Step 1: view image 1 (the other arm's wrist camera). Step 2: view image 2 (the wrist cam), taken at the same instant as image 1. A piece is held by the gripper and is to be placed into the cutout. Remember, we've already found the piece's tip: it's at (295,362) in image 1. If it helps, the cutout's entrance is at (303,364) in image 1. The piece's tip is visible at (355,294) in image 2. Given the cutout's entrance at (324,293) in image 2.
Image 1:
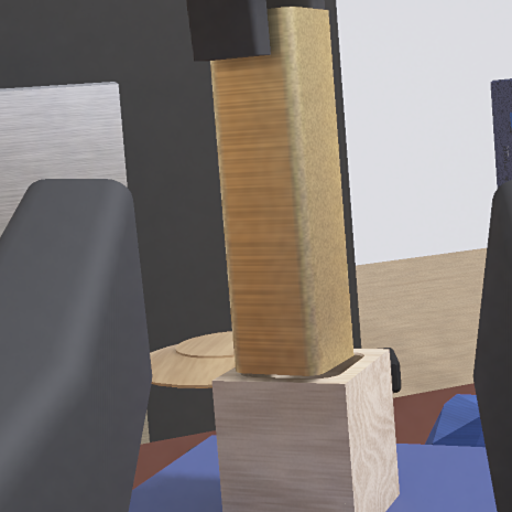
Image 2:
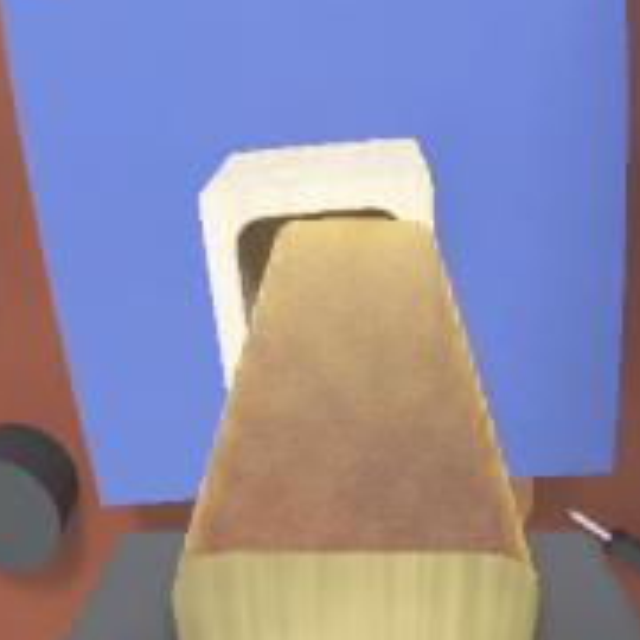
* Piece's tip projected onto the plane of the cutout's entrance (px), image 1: (296,369)
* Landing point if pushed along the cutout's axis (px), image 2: (355,291)
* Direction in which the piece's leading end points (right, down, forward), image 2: [0.00, -0.55, 0.83]
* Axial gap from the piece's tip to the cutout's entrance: 0.2 cm

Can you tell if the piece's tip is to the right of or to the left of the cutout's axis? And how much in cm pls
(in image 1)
Left, 0.2 cm

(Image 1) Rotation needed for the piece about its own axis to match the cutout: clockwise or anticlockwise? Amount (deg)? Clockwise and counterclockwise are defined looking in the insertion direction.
Anticlockwise, 4°
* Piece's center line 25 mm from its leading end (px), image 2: (355,347)
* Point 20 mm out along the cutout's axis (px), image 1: (298,295)

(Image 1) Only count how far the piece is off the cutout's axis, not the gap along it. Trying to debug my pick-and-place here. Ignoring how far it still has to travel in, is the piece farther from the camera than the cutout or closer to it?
Closer

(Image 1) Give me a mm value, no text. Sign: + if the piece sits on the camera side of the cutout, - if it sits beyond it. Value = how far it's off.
5

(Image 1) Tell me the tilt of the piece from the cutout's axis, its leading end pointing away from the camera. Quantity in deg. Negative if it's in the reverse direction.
0

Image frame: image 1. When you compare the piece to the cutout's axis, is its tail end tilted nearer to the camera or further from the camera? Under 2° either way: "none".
none
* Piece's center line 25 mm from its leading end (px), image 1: (288,274)
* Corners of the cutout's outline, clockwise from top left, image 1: (236,376), (277,351), (367,352), (333,378)
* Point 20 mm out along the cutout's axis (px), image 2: (320,333)

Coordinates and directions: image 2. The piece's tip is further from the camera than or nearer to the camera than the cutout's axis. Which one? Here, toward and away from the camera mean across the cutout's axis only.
Nearer

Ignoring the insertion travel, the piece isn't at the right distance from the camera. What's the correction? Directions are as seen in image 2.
Move it farther from the camera.
